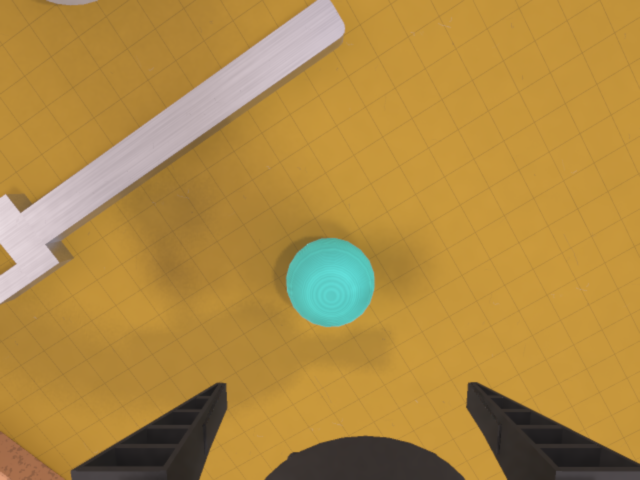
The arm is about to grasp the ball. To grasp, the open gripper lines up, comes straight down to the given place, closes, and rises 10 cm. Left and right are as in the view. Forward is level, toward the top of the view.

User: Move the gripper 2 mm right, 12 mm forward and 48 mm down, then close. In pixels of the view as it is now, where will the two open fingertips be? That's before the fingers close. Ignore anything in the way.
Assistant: [252, 323] and [437, 323]

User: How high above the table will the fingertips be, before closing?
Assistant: 33 mm

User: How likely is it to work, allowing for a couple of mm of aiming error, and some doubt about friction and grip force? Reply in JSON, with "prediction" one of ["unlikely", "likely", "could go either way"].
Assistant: {"prediction": "unlikely"}
